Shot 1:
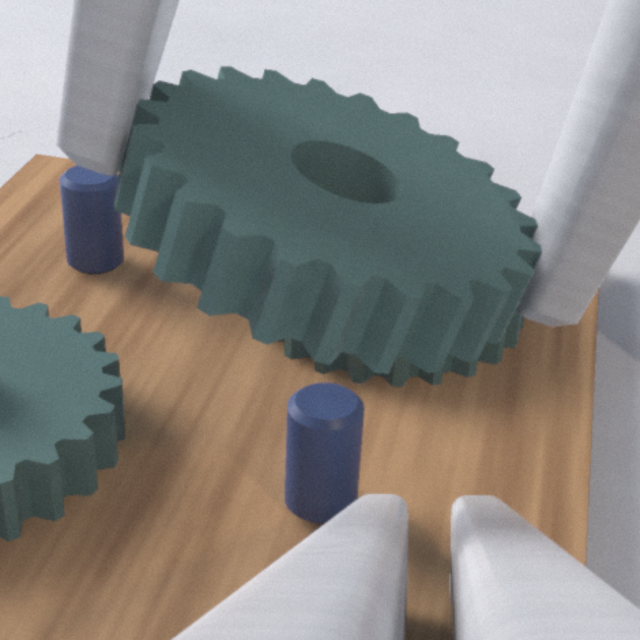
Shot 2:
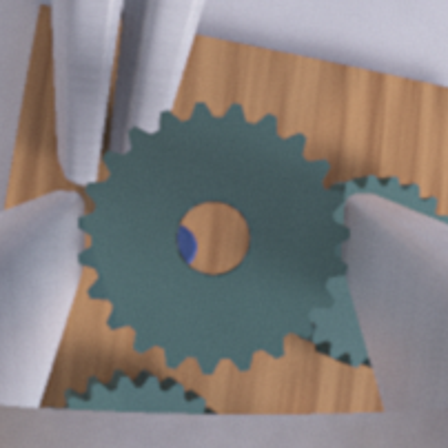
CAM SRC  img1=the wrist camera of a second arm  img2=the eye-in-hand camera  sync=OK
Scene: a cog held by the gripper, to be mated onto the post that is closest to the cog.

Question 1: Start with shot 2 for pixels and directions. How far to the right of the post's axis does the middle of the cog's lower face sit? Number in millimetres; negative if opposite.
1.8
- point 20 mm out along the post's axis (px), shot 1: (332, 281)
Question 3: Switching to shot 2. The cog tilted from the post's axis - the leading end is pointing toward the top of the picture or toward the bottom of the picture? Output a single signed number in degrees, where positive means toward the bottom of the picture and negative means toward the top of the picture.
0.4
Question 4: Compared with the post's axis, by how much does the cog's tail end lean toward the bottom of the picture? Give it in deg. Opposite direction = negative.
-0.4
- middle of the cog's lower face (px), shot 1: (320, 242)
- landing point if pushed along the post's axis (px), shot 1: (312, 409)
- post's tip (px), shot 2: (175, 247)
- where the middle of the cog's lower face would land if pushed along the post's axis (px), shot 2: (182, 236)
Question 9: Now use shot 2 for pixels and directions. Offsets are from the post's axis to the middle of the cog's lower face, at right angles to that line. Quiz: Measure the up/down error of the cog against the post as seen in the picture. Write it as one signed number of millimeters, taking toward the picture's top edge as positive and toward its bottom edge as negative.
+2.5 mm
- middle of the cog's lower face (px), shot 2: (213, 238)
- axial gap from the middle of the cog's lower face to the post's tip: 27.2 mm
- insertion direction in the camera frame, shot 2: [-0.25, 0.16, 0.96]
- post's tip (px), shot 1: (326, 400)
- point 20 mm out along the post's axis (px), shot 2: (196, 249)
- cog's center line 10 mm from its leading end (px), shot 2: (213, 238)
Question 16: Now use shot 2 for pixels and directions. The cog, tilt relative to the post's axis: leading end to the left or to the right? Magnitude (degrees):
right, 15.6 deg
